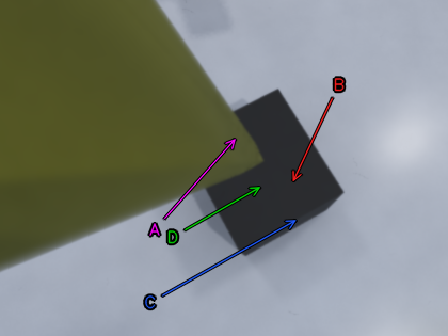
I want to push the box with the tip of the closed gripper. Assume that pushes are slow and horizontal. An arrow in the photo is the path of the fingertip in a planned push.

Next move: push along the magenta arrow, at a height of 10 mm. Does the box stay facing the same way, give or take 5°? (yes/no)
no
